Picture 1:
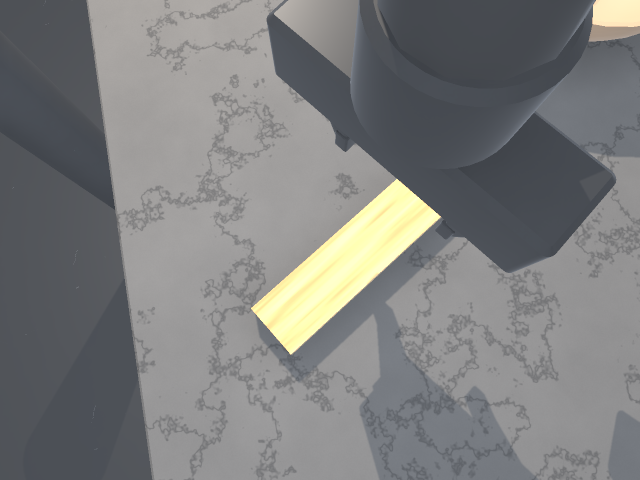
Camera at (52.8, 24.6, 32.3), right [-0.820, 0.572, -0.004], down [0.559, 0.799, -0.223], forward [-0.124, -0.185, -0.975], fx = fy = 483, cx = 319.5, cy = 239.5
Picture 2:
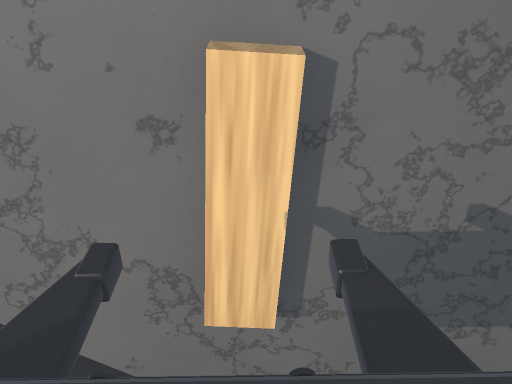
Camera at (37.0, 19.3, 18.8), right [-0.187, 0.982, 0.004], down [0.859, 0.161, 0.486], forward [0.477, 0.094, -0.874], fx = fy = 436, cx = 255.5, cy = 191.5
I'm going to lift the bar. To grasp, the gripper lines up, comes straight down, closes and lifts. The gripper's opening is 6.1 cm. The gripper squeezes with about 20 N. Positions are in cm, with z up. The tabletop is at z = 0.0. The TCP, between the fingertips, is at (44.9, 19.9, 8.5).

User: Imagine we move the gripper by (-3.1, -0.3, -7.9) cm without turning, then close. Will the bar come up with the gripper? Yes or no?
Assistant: Yes

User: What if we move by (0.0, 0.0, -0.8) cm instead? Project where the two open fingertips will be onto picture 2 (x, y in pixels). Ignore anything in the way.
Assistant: (128, 238) and (324, 235)

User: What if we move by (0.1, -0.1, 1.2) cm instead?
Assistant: (105, 287) and (331, 283)

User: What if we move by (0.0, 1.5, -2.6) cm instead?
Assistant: (185, 216) and (360, 213)

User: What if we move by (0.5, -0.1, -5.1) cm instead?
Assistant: (151, 186) and (303, 183)
